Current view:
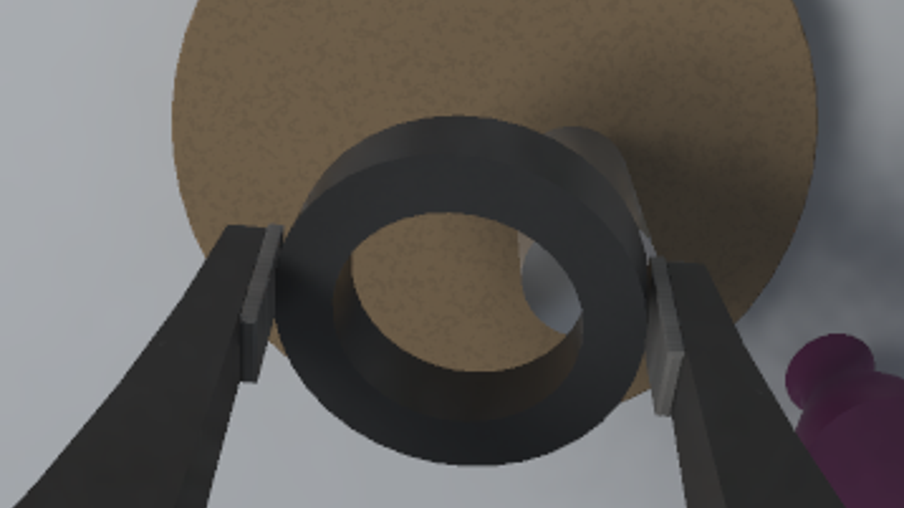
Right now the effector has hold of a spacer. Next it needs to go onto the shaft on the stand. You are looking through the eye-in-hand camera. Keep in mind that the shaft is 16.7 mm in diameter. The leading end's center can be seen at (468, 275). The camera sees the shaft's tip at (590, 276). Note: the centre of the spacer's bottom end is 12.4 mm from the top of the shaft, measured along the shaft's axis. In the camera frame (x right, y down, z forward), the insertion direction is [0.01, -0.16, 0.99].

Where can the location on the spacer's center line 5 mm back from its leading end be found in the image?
(462, 300)

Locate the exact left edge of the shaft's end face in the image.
(521, 283)

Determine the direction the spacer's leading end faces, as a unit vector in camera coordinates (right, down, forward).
[0.14, -0.29, 0.95]

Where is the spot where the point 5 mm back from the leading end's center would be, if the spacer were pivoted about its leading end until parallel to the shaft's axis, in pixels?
(468, 295)

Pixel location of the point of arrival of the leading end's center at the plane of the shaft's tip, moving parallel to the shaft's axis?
(469, 233)

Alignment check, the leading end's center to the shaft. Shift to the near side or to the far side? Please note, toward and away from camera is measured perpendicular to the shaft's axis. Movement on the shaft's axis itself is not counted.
far side

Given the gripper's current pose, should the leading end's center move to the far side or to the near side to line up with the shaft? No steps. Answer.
far side

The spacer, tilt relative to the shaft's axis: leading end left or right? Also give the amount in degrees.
8.2 degrees right

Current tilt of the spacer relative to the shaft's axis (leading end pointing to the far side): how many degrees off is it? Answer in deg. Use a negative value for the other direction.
-6.7

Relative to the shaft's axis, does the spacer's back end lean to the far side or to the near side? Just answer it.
far side
